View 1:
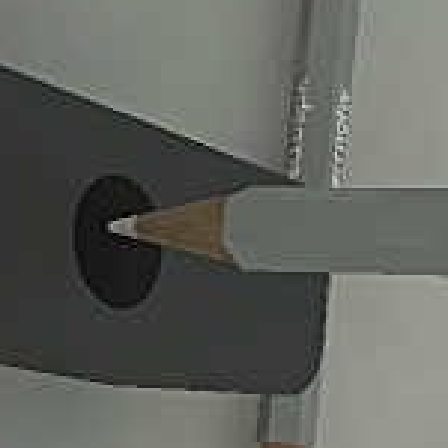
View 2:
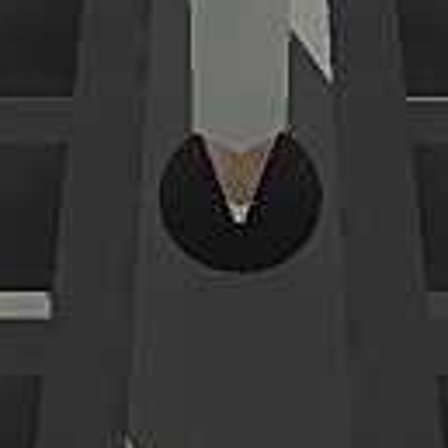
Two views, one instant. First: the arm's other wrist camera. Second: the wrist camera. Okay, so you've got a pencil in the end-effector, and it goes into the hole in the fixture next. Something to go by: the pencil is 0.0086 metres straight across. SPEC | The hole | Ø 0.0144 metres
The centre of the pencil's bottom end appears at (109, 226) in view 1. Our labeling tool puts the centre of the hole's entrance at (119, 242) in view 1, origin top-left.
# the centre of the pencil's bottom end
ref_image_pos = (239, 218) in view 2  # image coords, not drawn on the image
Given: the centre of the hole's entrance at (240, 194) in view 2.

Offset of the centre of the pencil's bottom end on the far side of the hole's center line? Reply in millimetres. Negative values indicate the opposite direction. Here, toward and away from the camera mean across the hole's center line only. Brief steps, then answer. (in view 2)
View 2: leading end at (239, 218), hole at (240, 194)
View 1: leading end at (109, 226), hole at (119, 242)
Let g be the gap along the axis, d the offset away from view 2's camera, and s the offset to the right in view 2
s ≈ -0.1 mm
In view 2 it looks -1.9 mm out along the axis: 0.48 g + 0.88 d = -1.9
In view 1 it looks -0.9 mm out along the axis: 0.76 g + 0.48 d - 0.44 s = -0.9
Solving: g = 0.2 mm, d = -2.3 mm
Final answer: -2.3

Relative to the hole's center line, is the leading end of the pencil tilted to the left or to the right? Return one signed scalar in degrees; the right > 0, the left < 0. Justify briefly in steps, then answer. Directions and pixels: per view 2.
Leading end at (239, 218)
30 mm back along its center line: (239, 21)
If it were straight, that would be at (239, 22)
The difference has a component of 0.2 px to the right
At about 12.98 px/mm, that's 0.2 / 12.98 = 0.0 mm
Its back end leans asin(0.0 / 30) = 0° that way
Final answer: 0
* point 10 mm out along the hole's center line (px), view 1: (193, 243)
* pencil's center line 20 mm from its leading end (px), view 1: (262, 229)
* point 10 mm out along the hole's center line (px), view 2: (240, 134)
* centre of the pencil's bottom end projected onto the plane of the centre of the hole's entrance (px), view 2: (239, 219)
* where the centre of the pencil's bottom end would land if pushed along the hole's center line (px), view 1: (108, 226)
